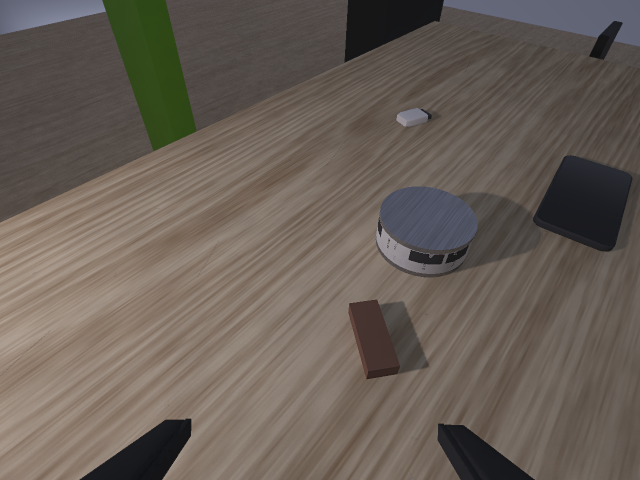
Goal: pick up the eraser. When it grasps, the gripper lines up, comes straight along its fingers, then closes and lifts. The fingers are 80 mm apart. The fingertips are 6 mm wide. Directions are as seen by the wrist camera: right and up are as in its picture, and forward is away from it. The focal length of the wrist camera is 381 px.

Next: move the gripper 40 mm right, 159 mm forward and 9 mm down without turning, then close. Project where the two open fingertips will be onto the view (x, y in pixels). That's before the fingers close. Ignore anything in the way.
(318, 333) and (425, 335)

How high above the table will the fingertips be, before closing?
9 mm

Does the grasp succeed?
Yes.

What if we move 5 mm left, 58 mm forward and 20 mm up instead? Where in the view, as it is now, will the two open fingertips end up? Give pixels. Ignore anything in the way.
(221, 324) and (388, 327)
